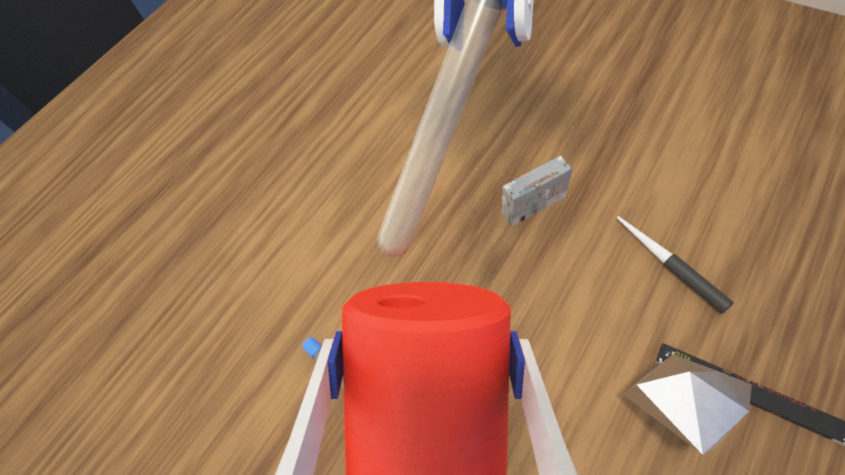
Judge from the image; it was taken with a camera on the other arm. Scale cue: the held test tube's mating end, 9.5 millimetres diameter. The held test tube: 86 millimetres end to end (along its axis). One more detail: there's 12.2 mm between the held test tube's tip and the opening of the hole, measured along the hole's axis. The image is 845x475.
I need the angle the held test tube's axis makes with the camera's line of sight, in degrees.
78 deg

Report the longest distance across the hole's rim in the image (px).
47 px

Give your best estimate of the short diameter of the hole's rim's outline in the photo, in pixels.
12 px

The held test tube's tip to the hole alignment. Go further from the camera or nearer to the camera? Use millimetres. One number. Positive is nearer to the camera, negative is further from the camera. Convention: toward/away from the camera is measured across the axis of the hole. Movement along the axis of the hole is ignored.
+3.7

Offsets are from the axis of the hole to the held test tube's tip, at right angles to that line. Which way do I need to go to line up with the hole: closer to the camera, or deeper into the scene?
Closer to the camera.

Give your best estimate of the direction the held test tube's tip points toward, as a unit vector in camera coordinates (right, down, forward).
[-0.36, 0.92, 0.15]

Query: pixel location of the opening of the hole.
(401, 300)

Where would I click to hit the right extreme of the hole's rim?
(424, 300)

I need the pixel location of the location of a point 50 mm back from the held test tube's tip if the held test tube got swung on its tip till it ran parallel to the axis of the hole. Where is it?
(386, 70)

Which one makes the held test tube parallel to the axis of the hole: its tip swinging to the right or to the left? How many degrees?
Right, 21 deg

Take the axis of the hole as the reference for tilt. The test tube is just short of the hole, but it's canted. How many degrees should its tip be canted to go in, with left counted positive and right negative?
-21°

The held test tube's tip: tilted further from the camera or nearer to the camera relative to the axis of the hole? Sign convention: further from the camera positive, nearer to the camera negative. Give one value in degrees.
+3

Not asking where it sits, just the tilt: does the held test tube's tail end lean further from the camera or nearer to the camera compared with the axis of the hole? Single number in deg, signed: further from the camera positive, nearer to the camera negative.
-3

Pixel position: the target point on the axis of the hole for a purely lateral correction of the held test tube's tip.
(400, 257)

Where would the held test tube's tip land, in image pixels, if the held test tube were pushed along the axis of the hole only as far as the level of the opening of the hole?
(388, 297)

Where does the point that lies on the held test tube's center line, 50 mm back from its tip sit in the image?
(454, 83)

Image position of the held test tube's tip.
(388, 255)
